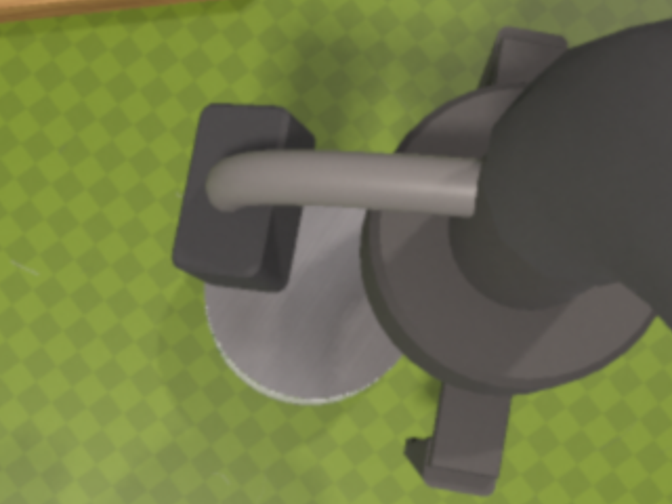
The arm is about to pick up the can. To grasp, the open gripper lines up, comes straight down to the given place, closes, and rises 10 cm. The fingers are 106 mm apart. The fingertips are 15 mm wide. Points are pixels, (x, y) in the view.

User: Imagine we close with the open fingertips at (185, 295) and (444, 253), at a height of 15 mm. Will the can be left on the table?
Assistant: No
